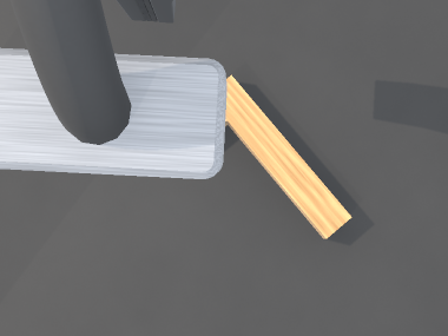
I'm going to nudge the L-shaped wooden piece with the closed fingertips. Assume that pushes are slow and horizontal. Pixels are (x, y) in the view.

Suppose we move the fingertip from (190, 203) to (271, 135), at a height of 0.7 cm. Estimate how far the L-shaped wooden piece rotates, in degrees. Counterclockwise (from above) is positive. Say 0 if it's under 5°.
0
